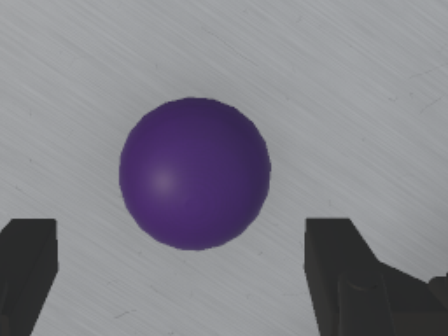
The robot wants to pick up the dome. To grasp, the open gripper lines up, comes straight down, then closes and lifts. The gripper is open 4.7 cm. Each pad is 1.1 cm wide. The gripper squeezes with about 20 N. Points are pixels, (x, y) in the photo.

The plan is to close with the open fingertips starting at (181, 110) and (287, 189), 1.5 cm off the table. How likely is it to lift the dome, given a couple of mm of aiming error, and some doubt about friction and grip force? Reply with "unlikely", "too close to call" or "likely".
unlikely
